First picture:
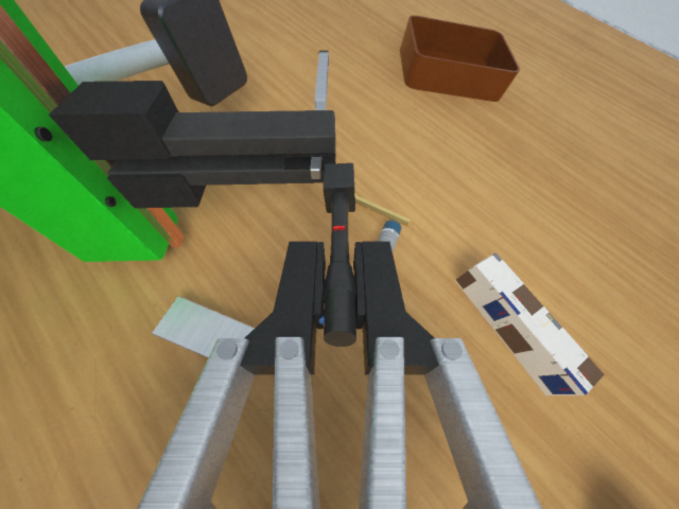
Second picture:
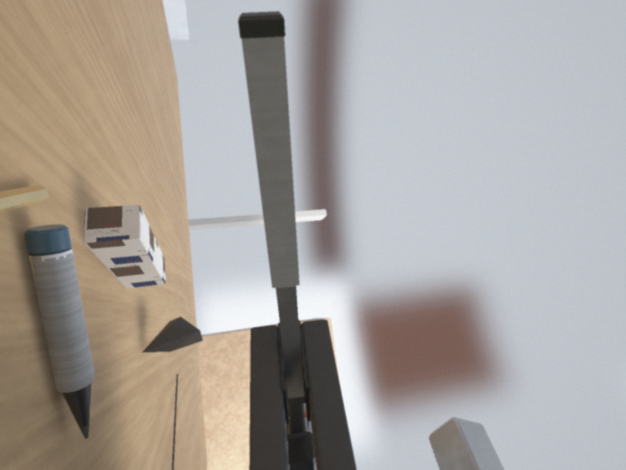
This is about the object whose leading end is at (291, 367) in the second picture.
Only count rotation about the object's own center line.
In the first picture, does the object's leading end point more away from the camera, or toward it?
away
